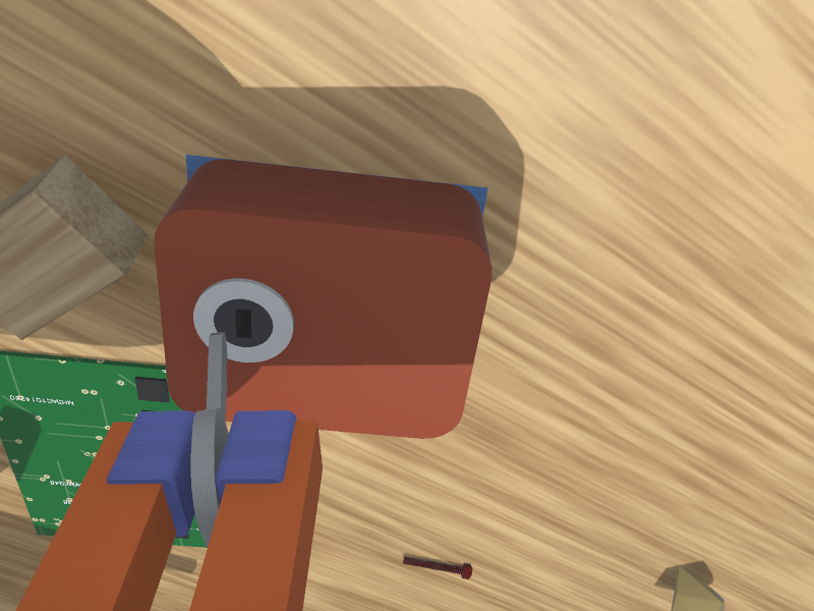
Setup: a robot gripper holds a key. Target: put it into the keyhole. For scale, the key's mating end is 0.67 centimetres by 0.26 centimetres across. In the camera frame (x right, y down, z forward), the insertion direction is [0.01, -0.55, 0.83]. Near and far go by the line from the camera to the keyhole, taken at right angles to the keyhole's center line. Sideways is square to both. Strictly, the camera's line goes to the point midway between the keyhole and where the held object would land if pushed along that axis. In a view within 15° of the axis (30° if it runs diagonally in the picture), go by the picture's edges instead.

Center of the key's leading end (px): (218, 335)
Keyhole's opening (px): (243, 323)
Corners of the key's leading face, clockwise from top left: (211, 333), (224, 331), (226, 338), (213, 339)
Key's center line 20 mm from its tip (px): (217, 412)
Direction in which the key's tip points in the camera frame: [-0.17, -0.68, 0.71]
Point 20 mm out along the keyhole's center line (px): (222, 383)
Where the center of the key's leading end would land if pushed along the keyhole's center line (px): (226, 317)

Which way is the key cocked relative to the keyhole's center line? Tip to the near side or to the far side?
Near side

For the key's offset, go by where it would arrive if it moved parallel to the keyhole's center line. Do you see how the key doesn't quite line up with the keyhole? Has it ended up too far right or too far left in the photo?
It's ended up too far left.

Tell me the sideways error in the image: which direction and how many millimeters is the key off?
Left, 4 mm

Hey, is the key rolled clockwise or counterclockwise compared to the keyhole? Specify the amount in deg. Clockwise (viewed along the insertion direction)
7° counterclockwise

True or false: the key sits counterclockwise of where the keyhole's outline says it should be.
True.

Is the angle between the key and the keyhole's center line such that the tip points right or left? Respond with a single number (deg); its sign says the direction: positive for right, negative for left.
-14

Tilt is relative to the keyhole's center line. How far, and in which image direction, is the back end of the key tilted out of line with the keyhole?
14° to the right
